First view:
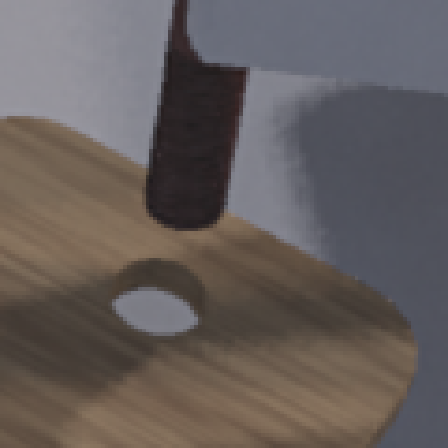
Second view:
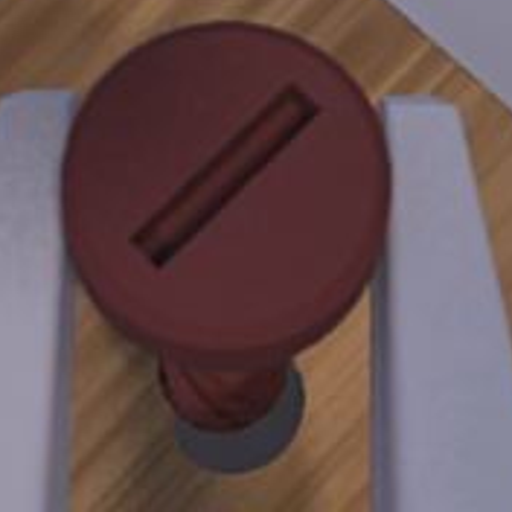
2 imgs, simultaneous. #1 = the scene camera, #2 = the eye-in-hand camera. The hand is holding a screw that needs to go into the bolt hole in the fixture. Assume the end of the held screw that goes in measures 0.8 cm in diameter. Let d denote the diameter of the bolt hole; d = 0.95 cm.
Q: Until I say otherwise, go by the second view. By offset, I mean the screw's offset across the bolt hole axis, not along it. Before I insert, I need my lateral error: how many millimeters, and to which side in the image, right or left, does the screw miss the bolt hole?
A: 0.8 mm, right
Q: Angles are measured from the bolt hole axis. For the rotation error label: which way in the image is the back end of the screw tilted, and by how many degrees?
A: Right, 7°
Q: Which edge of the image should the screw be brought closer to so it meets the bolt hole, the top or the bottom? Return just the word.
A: top
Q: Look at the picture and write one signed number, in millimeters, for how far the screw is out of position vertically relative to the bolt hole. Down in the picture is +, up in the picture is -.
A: +0.7 mm
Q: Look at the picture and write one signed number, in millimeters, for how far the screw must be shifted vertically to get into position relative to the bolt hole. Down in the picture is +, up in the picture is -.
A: -0.7 mm
